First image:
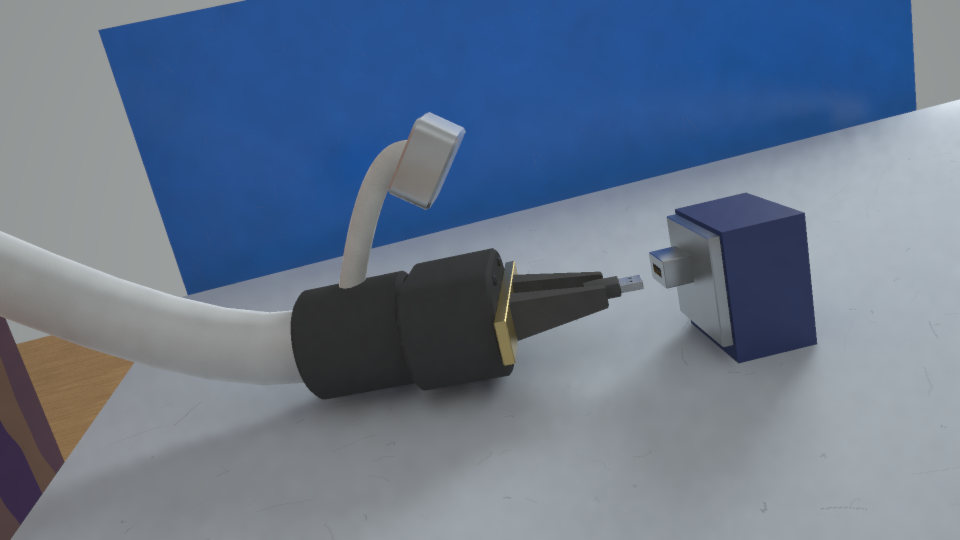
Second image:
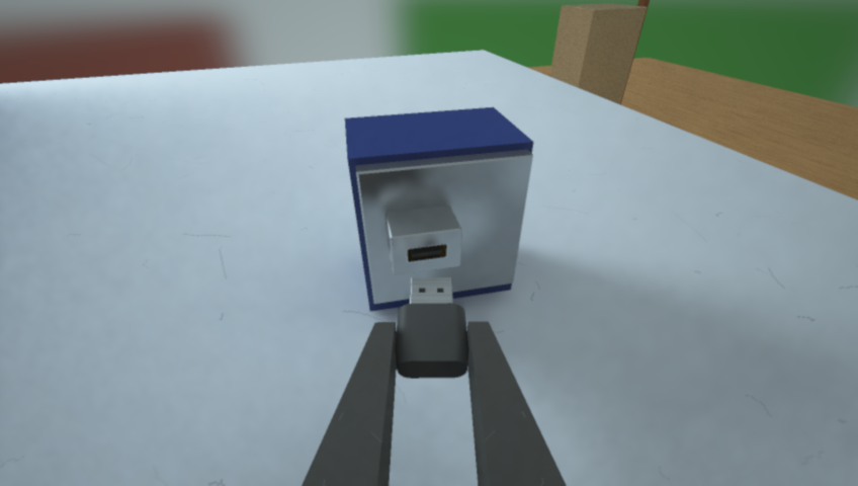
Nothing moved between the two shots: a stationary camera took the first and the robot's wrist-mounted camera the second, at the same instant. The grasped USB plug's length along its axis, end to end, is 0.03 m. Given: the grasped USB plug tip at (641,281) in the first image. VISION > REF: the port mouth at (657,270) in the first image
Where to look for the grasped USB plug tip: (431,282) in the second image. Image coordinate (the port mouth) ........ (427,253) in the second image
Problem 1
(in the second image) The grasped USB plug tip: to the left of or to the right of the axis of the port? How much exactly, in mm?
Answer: 1.6 mm left
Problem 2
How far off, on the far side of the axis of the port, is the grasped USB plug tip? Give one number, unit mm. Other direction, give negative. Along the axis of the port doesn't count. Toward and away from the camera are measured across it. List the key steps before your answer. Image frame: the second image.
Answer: The second image: tip at (431,282), port at (427,253)
The first image: tip at (641,281), port at (657,270)
Let g be the gap along the axis, d the offset away from the second image's camera, and s the offset to the right in the second image
s ≈ -1.6 mm
In the second image it looks 8.9 mm out along the axis: 0.62 g + 0.78 d + 0.01 s = 8.9
In the first image it looks 9.2 mm out along the axis: 0.96 g + 0.03 d - 0.27 s = 9.2
Solving: g = 9.0 mm, d = 4.3 mm
Answer: +4.3
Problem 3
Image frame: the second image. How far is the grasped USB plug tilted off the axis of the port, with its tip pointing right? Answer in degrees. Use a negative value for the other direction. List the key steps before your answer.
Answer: Tip at (431,282)
30 mm back along its center line: (432,368)
If it were straight, that would be at (456,364)
The difference has a component of 24.4 px left
At about 4.16 px/mm, that's 24.4 / 4.16 = 5.9 mm
Its tail end leans asin(5.9 / 30) = 11° that way, so its tip points right
Answer: +11
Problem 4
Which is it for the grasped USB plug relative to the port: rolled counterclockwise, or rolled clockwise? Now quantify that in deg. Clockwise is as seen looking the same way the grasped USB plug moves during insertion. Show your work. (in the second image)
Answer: Across its tip, its midline runs from (411,282) to (451,282)
Matched to the port, that would run from (411,282) to (451,282)
So it's rolled about 0°
Answer: 0°
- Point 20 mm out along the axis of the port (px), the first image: (620,278)
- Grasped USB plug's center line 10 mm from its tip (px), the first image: (623,285)
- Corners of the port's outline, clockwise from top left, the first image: (652,262), (660,268), (662,278), (654,271)
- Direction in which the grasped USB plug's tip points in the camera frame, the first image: [0.97, -0.19, -0.15]
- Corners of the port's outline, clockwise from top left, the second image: (407,249), (447,243), (446,256), (407,262)
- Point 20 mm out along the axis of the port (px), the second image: (441,296)
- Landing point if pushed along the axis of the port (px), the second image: (425,264)
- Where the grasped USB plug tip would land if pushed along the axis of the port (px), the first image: (658,277)
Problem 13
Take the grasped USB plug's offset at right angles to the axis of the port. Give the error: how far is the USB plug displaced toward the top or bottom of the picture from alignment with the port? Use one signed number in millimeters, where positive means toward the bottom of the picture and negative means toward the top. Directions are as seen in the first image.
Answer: +4.0 mm
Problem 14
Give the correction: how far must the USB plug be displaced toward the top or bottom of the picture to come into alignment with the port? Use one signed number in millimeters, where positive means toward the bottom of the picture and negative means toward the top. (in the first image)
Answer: -4.0 mm
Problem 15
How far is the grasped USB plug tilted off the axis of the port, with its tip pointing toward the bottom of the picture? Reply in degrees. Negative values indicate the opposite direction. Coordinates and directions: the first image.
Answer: +3
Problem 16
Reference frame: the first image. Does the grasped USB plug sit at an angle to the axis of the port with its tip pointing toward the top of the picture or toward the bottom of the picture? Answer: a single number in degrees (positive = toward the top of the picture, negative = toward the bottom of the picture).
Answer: -3
